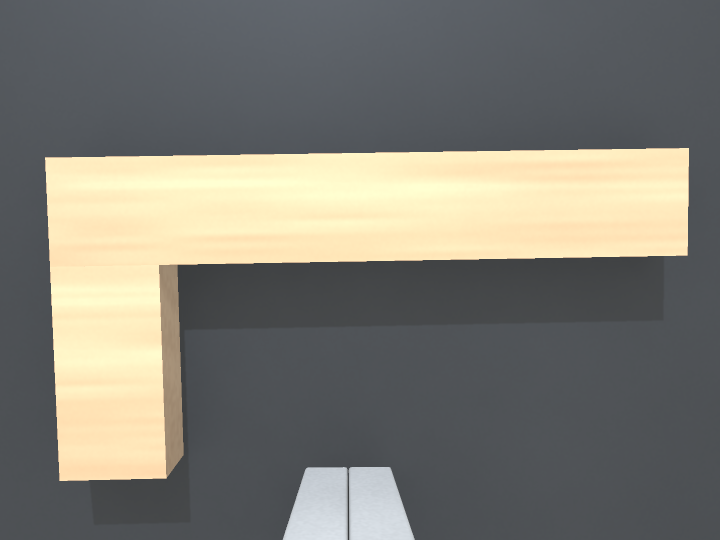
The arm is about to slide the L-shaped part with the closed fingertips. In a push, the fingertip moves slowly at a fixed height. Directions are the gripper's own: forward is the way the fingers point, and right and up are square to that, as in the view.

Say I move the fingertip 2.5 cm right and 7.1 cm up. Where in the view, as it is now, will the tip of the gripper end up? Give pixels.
(474, 162)

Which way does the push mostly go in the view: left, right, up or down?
up

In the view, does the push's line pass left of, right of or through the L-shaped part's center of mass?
Right of it

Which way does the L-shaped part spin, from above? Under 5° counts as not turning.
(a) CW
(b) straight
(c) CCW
c

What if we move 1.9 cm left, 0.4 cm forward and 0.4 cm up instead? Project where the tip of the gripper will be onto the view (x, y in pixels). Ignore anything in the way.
(257, 496)

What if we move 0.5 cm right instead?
(375, 521)
